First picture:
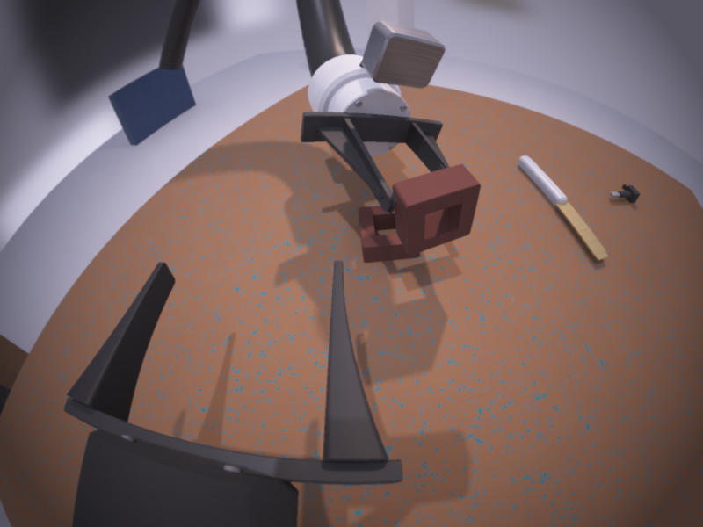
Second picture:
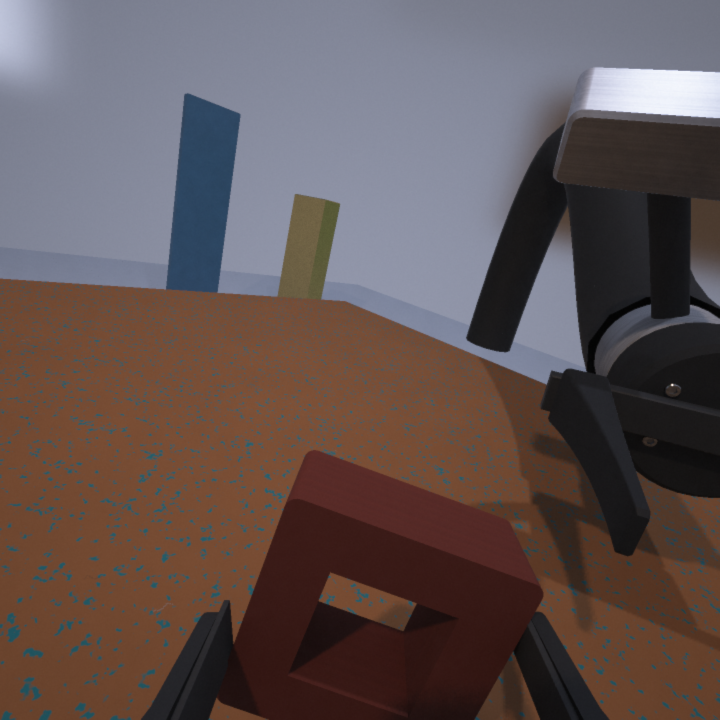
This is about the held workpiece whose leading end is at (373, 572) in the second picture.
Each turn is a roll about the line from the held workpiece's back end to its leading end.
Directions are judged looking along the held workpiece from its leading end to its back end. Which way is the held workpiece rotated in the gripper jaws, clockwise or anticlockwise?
anticlockwise
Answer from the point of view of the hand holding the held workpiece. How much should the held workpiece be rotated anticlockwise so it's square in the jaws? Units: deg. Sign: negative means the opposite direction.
21
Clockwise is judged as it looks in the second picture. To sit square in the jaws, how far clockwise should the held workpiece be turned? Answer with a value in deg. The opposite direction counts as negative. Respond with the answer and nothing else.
-21
